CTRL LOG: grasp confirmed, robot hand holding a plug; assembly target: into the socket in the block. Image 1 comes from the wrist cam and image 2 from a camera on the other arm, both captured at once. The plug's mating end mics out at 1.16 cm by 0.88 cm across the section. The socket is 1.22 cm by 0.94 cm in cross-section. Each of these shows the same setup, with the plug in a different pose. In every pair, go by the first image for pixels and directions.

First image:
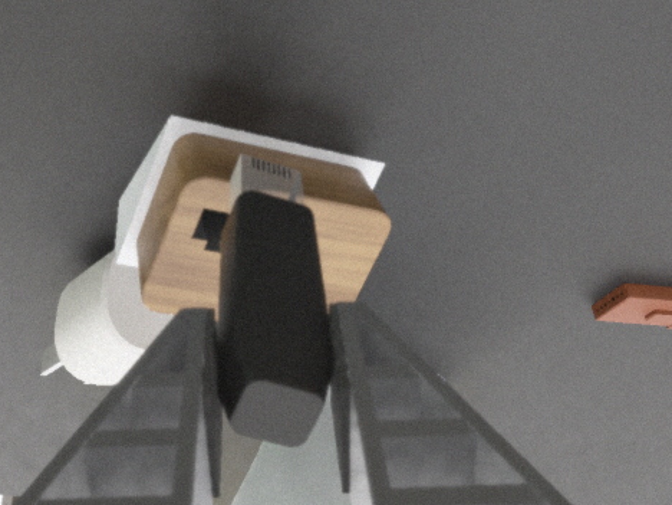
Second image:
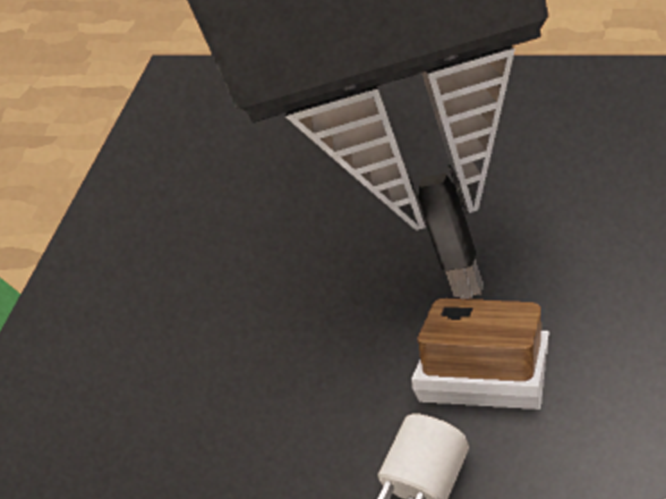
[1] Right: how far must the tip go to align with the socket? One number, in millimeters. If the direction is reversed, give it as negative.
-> -10.0
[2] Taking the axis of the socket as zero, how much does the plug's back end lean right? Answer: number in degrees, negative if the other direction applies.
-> -10.5
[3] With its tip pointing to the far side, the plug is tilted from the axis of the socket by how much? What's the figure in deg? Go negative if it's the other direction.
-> 4.6
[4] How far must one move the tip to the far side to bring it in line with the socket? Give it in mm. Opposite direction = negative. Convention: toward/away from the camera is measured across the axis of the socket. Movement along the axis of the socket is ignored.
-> 9.8
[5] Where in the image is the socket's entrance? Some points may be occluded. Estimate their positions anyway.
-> [226, 228]
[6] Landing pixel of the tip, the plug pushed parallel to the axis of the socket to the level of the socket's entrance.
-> [263, 171]

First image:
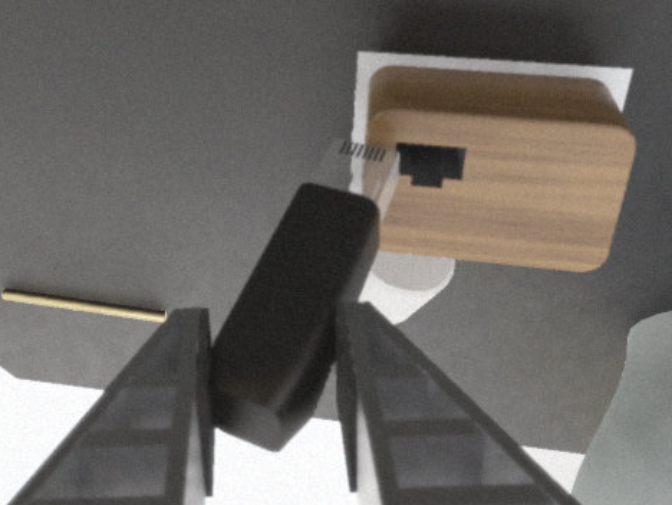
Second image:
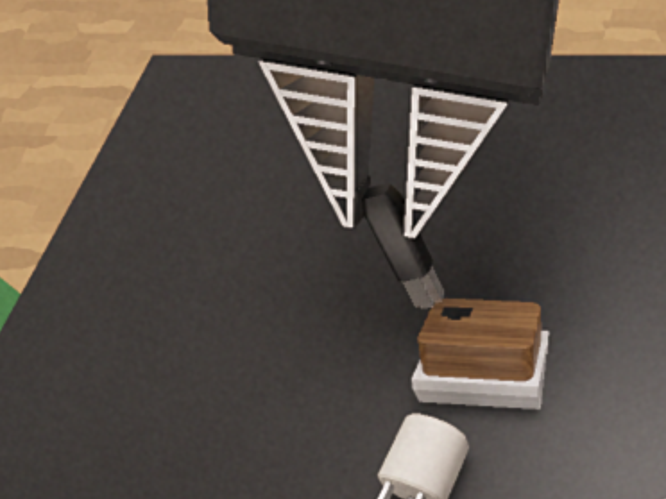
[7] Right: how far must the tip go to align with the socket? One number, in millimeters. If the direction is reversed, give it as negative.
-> 10.9
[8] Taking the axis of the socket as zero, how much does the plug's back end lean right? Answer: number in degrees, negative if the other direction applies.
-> -16.3
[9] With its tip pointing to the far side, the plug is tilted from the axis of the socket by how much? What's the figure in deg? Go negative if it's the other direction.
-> -3.7
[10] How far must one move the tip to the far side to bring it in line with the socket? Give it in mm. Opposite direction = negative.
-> 3.4
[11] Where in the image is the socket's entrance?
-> [429, 161]
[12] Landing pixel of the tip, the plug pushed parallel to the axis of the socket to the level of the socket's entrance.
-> [366, 146]

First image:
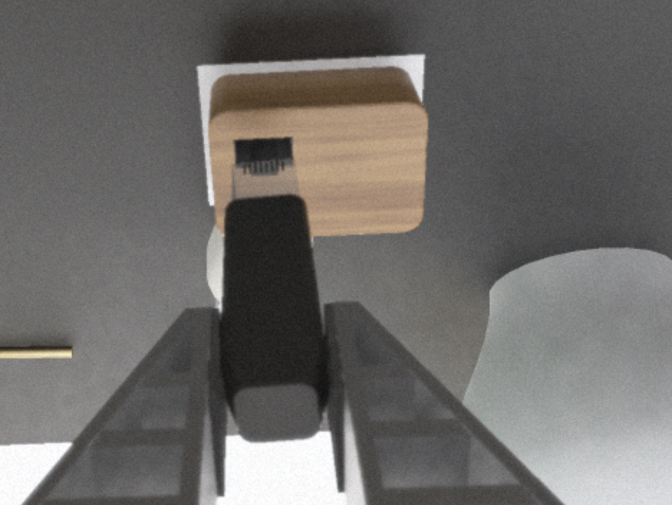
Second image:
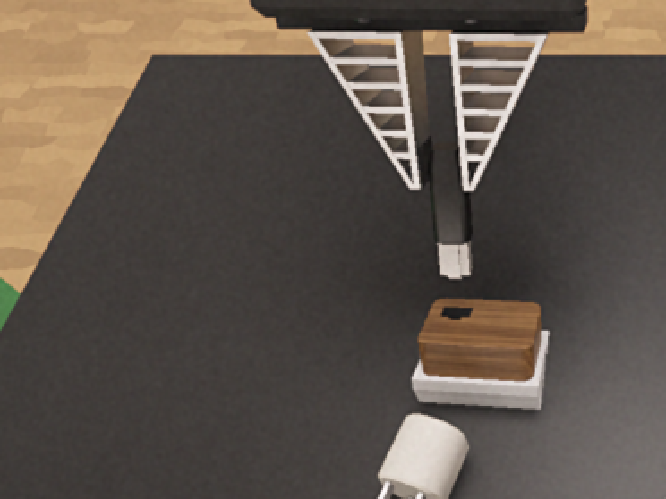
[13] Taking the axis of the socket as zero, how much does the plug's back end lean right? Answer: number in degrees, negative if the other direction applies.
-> -0.1
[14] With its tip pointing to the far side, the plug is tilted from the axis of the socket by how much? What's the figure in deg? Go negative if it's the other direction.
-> 2.2
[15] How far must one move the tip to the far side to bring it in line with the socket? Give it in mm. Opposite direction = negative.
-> 5.4
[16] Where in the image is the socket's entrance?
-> [263, 152]
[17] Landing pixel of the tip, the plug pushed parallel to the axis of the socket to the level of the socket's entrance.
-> [262, 130]

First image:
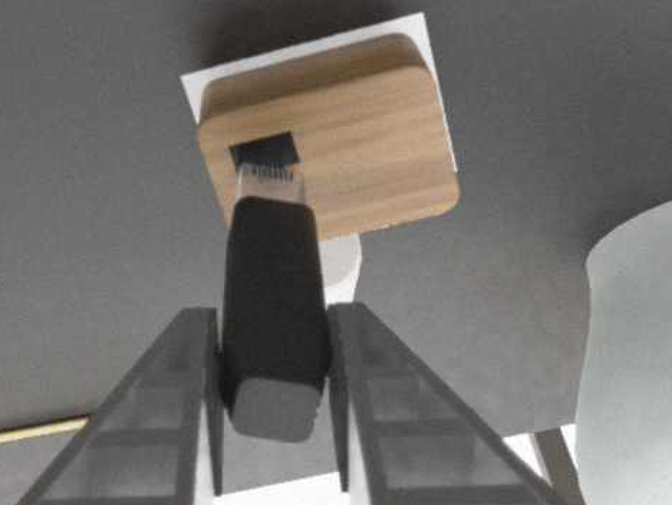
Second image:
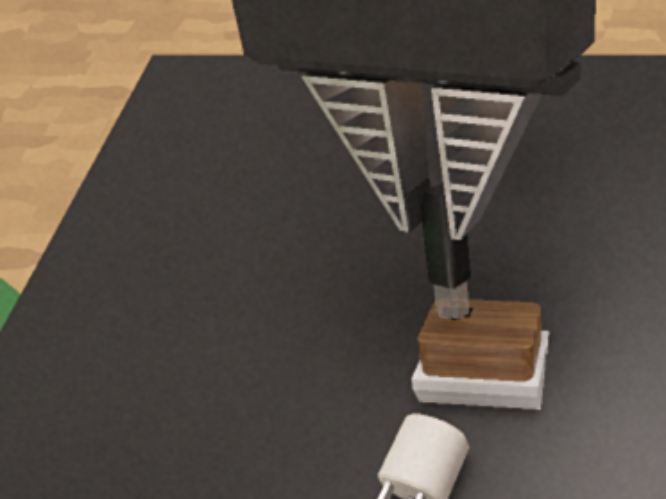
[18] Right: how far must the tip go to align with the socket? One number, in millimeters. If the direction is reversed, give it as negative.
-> -0.7
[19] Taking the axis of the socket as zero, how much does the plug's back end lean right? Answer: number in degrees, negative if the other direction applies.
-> -0.9
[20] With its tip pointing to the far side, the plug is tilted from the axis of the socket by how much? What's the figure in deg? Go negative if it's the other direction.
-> 2.1
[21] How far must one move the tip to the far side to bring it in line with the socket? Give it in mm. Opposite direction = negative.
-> -4.5
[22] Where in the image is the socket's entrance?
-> [264, 154]
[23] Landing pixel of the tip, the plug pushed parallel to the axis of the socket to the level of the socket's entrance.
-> [268, 174]

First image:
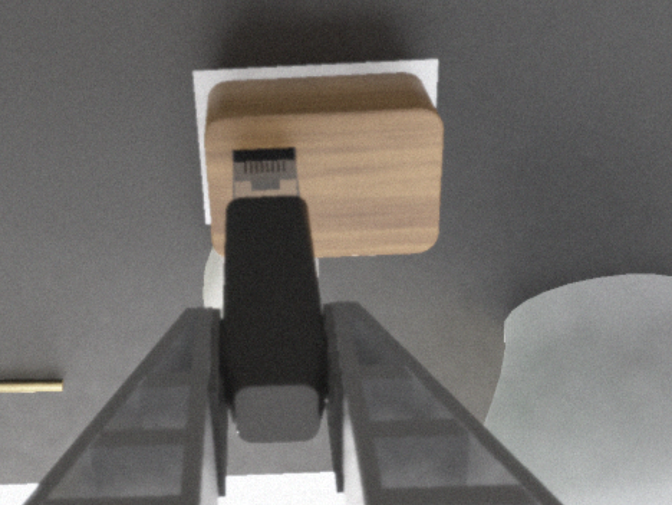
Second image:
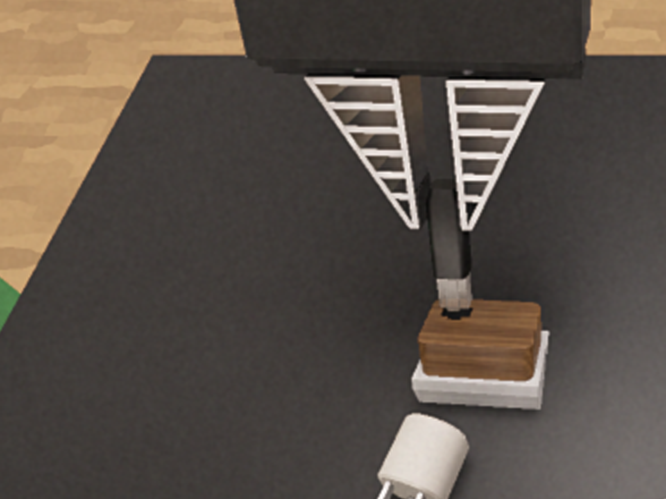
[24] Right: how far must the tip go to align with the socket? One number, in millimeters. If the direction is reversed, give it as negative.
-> 0.0
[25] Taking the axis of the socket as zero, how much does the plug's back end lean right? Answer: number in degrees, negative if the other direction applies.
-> 0.0
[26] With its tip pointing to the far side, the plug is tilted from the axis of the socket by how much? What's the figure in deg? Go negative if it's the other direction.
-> 0.0
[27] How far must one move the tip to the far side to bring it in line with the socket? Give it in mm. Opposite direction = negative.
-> 0.0
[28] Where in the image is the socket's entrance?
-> [264, 164]
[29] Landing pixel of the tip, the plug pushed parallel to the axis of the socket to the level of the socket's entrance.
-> [264, 164]

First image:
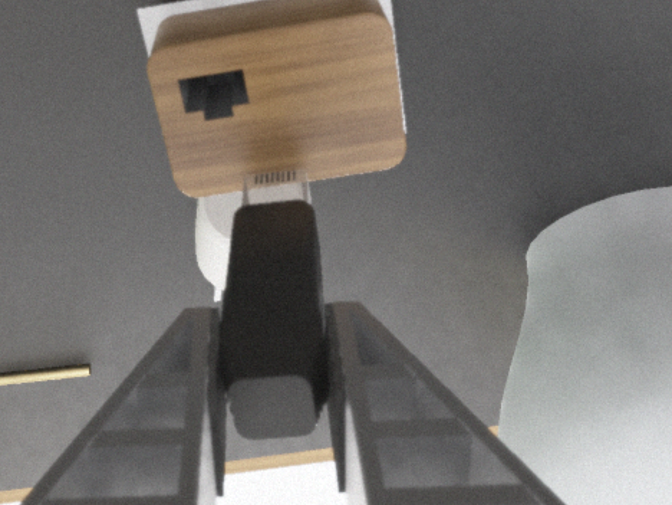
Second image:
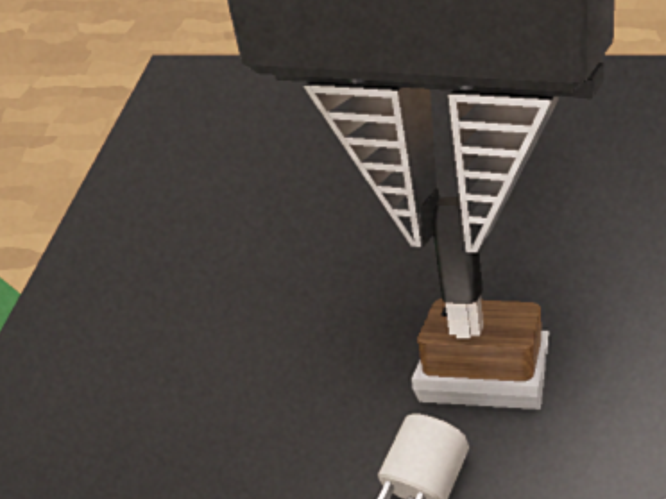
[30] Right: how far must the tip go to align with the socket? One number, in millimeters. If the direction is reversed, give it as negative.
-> -11.8
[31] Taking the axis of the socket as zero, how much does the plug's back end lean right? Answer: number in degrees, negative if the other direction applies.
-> -3.2
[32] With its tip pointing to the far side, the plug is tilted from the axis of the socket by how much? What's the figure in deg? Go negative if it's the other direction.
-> 3.6
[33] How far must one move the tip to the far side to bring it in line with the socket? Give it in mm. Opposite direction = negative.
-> -17.7
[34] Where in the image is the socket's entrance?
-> [213, 91]
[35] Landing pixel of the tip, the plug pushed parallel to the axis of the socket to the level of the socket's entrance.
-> [276, 173]
